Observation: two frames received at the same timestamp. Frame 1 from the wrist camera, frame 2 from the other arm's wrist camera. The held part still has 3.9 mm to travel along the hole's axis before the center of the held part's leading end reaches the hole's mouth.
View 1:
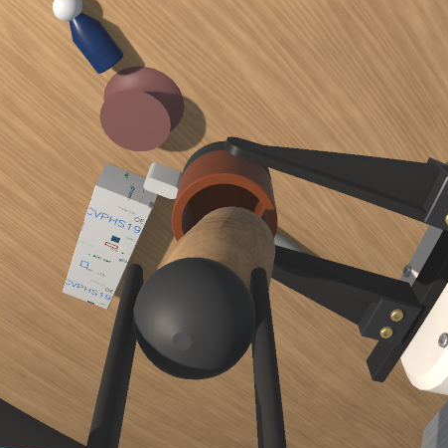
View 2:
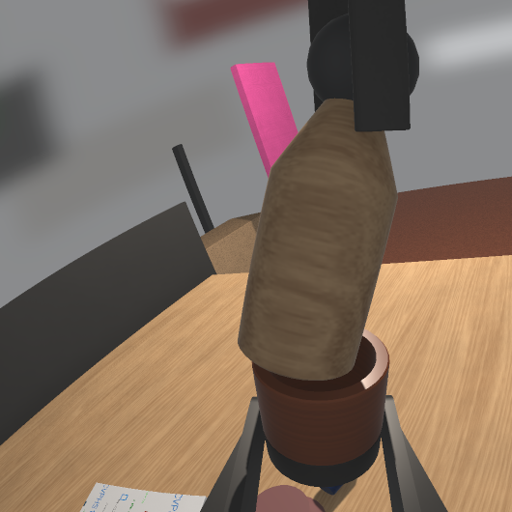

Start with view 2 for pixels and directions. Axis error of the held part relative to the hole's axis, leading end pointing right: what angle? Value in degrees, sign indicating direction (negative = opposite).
-14
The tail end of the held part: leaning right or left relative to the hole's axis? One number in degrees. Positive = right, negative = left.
+14
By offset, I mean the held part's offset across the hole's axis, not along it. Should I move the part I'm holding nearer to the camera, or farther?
I should move it farther.
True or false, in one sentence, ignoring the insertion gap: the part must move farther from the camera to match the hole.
True, it must move farther from the camera.
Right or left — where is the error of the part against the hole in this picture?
Left
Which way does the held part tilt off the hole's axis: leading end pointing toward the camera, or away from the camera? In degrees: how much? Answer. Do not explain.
toward, 11°
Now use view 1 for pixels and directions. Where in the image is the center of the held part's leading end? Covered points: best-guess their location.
(232, 249)
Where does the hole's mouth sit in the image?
(224, 223)
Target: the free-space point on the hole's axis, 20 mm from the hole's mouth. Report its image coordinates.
(222, 259)
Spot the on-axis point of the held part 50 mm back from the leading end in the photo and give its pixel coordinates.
(201, 305)
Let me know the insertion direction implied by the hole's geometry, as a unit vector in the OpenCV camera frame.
[0.06, -0.44, 0.89]
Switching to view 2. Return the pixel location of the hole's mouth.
(320, 354)
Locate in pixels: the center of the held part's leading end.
(296, 350)
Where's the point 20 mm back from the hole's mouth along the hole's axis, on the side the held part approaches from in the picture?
(318, 269)
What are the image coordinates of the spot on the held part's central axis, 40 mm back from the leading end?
(342, 150)
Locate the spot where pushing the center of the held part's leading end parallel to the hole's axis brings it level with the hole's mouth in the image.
(297, 365)
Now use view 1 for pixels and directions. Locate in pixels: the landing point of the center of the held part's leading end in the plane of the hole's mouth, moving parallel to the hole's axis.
(232, 242)
